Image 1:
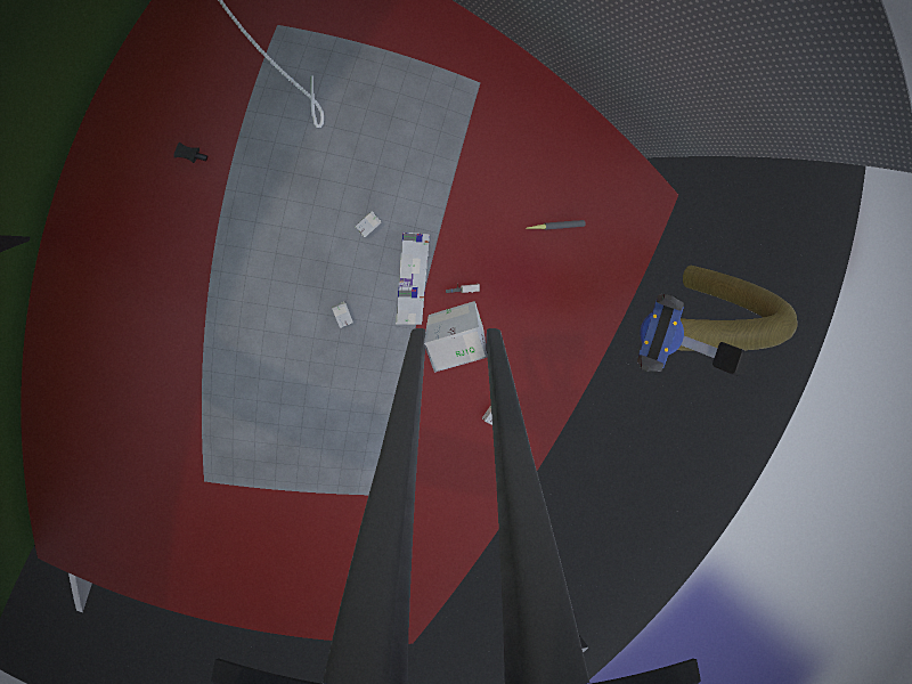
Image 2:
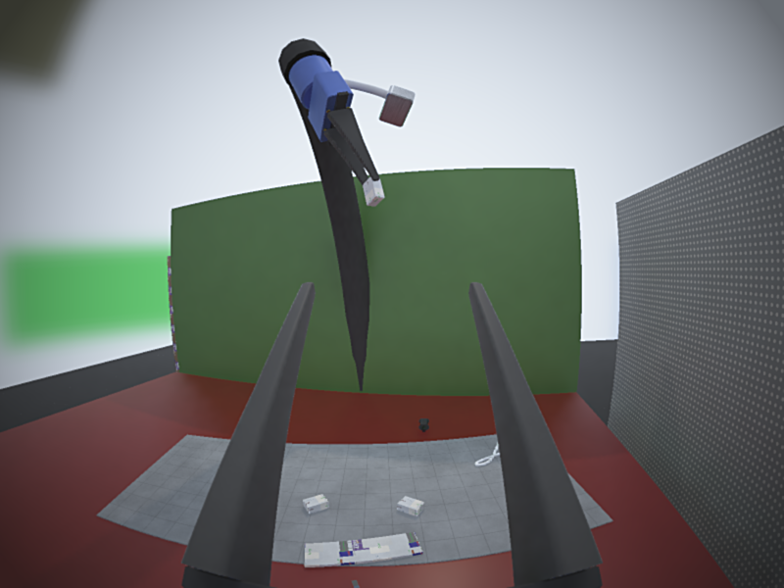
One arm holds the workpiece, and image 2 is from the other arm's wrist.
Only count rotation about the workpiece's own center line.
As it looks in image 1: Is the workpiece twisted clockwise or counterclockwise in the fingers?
Counterclockwise

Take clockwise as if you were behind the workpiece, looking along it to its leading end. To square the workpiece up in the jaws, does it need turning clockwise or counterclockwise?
Clockwise

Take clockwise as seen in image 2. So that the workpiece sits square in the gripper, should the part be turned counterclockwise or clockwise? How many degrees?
Counterclockwise, 17.6°

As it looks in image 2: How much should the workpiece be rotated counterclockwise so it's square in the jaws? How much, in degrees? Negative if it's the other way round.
17.6
